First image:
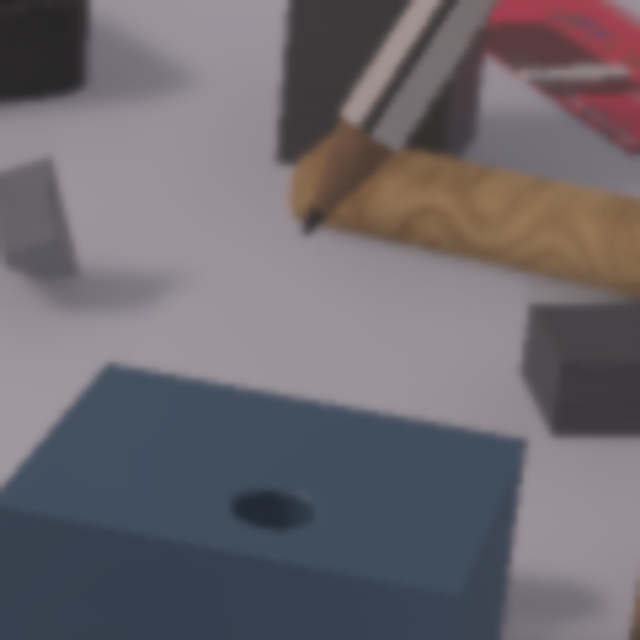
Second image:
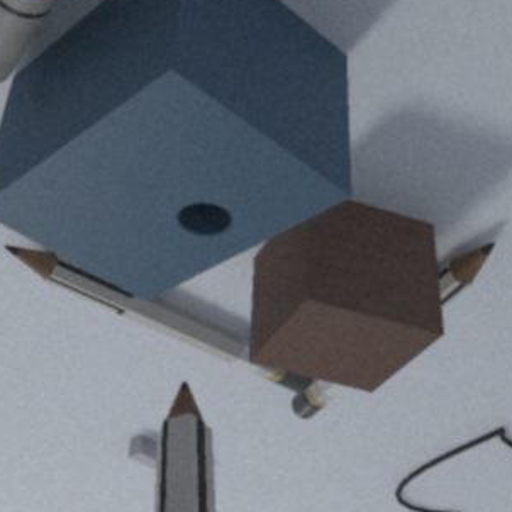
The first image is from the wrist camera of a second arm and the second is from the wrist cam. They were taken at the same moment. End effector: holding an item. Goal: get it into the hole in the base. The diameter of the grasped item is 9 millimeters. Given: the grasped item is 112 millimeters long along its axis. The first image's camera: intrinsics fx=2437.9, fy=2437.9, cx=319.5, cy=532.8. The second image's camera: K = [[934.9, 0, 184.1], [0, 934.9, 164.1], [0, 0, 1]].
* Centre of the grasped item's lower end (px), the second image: [184, 383]

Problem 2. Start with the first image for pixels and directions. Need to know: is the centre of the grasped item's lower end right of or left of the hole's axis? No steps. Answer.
Right

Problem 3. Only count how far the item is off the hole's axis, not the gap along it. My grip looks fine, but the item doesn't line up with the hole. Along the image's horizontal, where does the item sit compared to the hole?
To the right of it.
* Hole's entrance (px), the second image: [204, 220]
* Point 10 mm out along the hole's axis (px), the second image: [201, 262]
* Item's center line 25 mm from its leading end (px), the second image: [184, 481]
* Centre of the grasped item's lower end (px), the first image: [303, 235]
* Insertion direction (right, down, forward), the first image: [-0.08, 0.88, 0.47]
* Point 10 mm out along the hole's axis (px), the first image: [279, 436]
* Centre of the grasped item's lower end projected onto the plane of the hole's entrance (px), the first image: [281, 503]
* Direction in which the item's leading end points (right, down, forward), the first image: [-0.55, 0.80, 0.24]
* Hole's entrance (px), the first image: [273, 508]

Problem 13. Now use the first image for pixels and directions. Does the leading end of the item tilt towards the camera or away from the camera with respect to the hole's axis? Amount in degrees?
Towards, 12°

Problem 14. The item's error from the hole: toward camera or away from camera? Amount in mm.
Away from camera, 1.5 mm.

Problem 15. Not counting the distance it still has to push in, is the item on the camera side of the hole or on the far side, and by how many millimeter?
On the far side, 1.5 mm.
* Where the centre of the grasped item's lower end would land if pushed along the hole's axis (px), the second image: [200, 215]
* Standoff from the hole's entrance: 35.8 mm

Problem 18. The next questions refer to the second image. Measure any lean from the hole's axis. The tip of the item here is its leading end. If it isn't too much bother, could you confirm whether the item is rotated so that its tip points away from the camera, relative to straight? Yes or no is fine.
Yes

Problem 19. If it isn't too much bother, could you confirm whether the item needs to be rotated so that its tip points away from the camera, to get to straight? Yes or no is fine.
No

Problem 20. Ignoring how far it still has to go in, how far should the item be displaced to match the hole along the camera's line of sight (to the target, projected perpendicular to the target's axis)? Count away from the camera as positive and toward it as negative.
+1.4 mm
